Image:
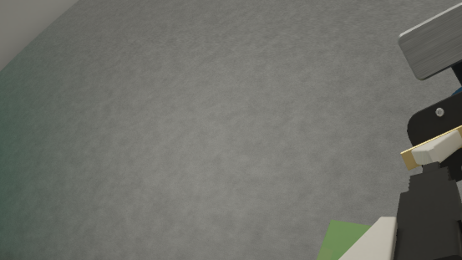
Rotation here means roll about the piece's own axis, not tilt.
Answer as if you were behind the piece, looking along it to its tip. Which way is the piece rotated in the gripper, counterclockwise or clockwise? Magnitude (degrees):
counterclockwise, 15°
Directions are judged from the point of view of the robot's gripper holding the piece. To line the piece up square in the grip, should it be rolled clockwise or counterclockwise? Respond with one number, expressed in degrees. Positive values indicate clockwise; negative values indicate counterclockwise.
15
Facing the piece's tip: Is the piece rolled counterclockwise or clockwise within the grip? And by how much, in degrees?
clockwise, 15°
